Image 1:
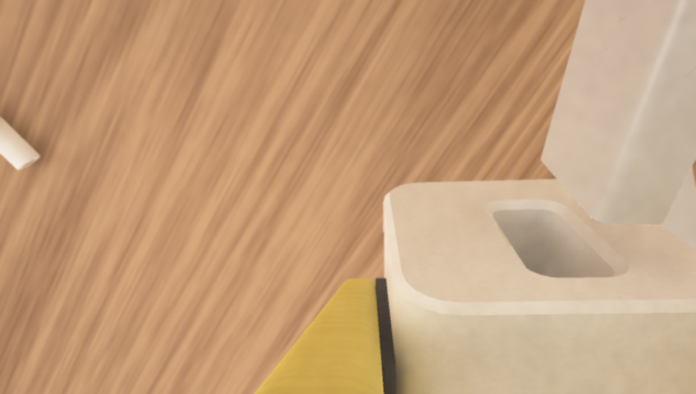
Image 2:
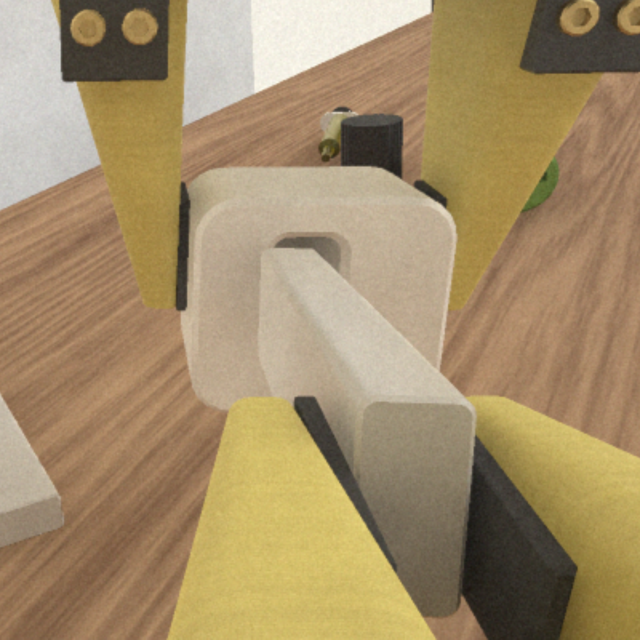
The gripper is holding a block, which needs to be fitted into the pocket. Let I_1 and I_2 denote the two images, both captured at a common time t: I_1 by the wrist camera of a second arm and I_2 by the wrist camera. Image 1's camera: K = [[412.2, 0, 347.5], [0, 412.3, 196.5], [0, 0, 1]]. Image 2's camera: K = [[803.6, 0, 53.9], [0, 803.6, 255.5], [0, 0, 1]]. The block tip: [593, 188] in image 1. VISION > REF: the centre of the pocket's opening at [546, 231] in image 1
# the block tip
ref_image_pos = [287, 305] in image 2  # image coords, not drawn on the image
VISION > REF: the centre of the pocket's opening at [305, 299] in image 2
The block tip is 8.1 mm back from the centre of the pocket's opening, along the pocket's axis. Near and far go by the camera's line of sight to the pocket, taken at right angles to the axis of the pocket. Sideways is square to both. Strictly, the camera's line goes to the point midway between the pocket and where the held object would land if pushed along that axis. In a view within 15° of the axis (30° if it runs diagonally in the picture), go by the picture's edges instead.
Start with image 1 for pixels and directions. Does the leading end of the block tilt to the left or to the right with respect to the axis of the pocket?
left
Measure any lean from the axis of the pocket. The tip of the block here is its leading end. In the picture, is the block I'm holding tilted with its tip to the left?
Yes
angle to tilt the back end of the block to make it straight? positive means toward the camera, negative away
-5°
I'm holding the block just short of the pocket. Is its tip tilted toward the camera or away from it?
Away from the camera.
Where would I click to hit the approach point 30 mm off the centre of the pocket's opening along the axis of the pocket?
[582, 28]
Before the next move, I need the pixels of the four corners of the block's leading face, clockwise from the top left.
[540, 160], [591, 161], [662, 225], [596, 224]
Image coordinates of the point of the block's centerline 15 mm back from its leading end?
[631, 86]
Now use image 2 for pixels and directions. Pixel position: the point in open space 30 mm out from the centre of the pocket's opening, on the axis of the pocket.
[350, 373]
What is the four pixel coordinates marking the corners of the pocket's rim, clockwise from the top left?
[274, 239], [344, 239], [334, 357], [267, 356]
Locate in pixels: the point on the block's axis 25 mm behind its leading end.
[313, 349]
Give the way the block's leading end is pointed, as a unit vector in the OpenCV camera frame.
[0.14, -0.18, 0.97]
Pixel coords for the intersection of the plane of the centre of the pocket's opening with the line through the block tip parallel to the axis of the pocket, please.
[278, 289]
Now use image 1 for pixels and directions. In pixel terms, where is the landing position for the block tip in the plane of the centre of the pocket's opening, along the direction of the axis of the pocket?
[583, 237]
